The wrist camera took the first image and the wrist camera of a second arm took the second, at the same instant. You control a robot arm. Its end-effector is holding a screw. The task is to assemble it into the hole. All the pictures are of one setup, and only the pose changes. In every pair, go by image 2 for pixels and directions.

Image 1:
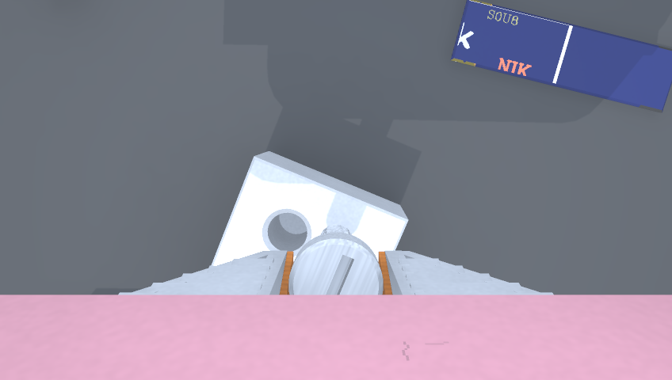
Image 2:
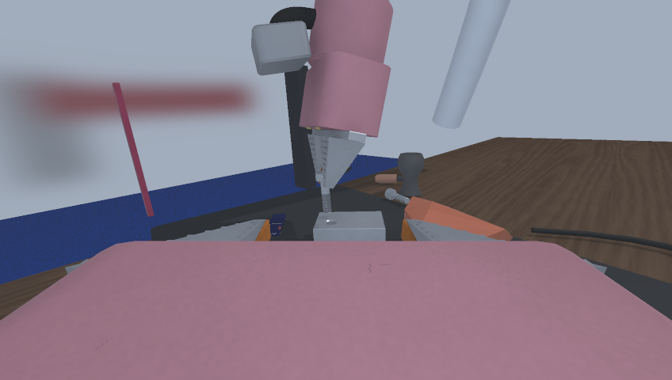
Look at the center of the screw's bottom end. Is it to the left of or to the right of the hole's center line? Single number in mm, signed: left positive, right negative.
2.5
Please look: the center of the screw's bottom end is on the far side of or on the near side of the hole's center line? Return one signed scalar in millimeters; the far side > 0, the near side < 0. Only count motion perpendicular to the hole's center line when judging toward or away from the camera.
11.6
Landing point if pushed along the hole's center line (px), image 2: [327, 217]

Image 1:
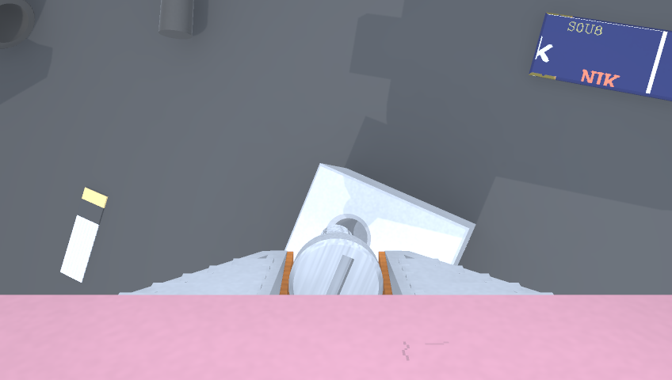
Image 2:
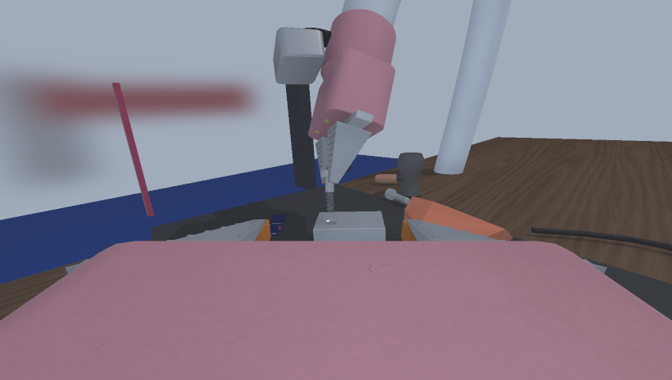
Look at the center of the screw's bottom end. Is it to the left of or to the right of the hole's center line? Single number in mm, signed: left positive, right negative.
-0.1
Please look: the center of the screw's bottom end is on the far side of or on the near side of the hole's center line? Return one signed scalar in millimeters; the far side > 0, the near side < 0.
0.0
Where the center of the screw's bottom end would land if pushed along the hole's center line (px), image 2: [331, 222]

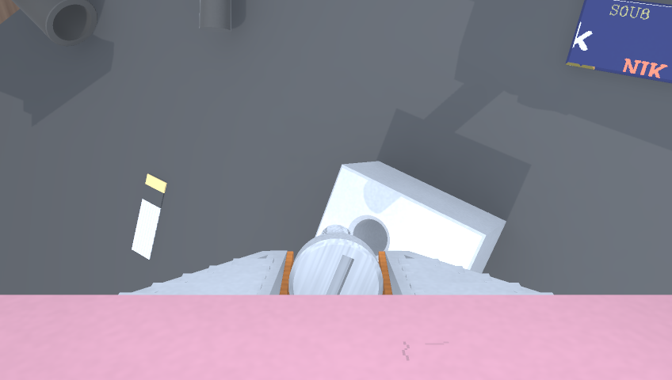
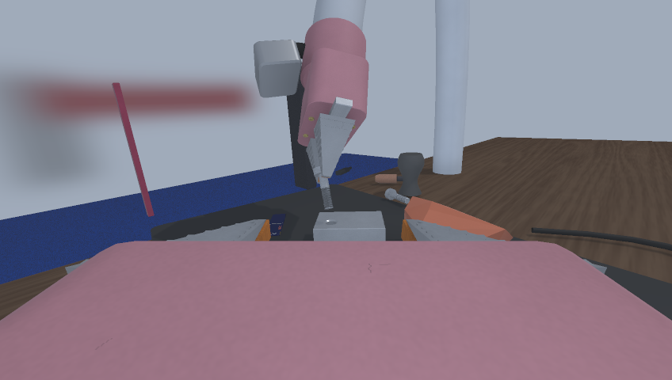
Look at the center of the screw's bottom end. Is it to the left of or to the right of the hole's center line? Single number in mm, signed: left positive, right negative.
1.0
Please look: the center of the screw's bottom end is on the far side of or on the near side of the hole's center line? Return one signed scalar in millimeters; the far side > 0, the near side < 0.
-2.0
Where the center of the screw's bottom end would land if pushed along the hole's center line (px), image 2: [329, 223]

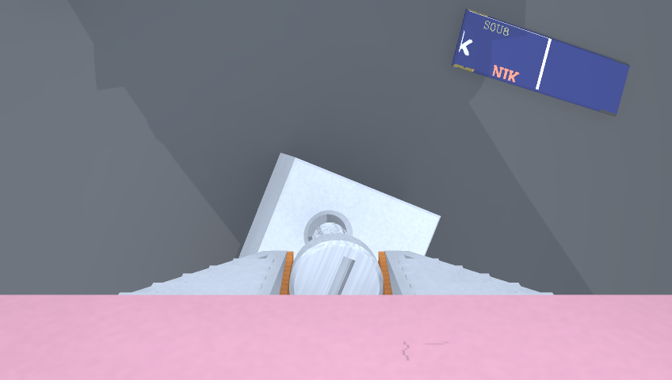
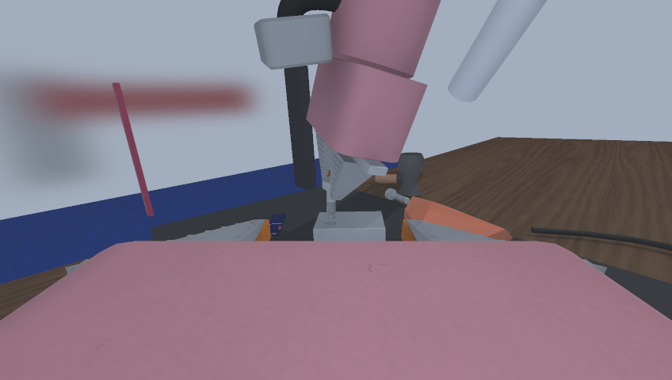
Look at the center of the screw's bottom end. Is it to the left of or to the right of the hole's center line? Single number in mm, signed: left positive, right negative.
-0.2
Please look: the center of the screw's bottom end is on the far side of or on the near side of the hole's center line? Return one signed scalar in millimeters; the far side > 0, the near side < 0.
-0.6
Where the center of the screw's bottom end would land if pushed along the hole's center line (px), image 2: [331, 222]
